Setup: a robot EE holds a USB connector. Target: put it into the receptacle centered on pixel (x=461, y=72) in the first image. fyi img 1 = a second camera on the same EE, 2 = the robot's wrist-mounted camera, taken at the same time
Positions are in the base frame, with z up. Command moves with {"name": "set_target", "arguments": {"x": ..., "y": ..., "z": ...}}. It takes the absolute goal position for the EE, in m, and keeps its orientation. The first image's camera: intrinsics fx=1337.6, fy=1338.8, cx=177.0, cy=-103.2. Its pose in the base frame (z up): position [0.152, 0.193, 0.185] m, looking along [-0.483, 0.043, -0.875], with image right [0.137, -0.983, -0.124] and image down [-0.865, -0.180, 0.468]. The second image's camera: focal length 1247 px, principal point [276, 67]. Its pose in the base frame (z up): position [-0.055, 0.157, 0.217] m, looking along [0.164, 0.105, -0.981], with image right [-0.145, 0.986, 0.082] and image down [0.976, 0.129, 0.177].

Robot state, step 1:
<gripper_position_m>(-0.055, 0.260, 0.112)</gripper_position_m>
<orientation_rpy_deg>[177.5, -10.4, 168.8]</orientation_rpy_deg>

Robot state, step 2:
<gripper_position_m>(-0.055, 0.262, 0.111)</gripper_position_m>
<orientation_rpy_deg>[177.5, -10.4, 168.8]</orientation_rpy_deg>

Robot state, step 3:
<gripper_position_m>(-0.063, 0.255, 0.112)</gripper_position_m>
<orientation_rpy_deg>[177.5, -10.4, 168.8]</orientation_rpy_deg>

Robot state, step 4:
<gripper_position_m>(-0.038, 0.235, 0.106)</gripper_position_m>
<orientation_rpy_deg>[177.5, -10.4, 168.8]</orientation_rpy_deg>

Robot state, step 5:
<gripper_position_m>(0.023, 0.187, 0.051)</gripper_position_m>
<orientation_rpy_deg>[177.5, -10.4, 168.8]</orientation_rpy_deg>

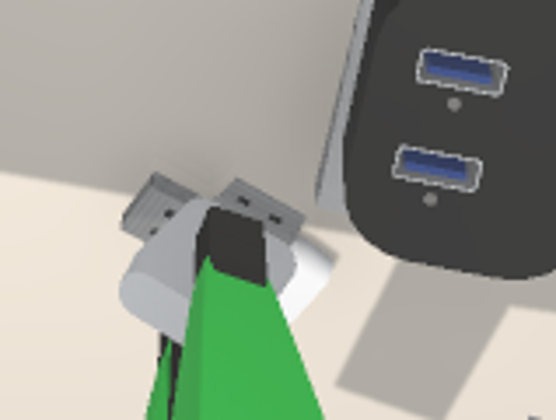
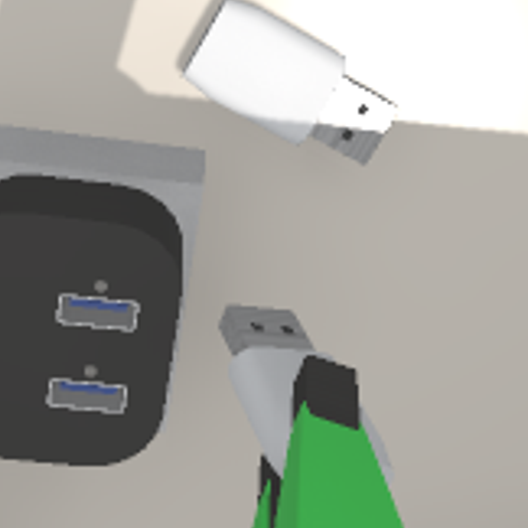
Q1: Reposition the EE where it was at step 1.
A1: {"name": "set_target", "arguments": {"x": -0.055, "y": 0.260, "z": 0.112}}
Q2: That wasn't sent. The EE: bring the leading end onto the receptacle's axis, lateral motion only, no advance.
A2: {"name": "set_target", "arguments": {"x": 0.046, "y": 0.162, "z": 0.047}}
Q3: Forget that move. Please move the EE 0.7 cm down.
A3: {"name": "set_target", "arguments": {"x": 0.023, "y": 0.187, "z": 0.044}}
